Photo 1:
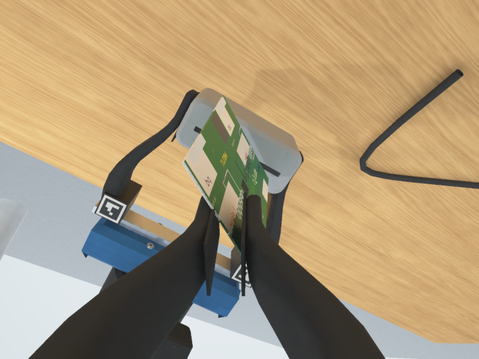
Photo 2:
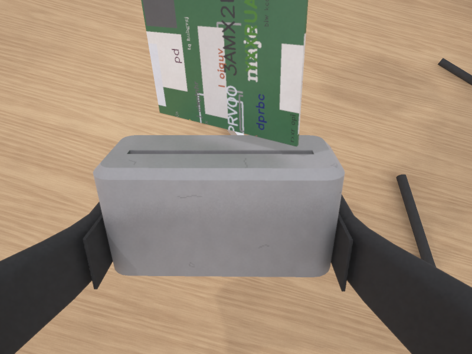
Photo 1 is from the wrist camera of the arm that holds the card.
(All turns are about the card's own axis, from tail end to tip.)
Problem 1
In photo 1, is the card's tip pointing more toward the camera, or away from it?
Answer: away

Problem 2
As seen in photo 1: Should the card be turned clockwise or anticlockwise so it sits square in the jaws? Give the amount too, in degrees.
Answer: clockwise, 27.1 degrees

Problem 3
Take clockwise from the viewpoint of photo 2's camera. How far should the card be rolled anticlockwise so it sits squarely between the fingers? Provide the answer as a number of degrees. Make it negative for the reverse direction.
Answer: -27.1
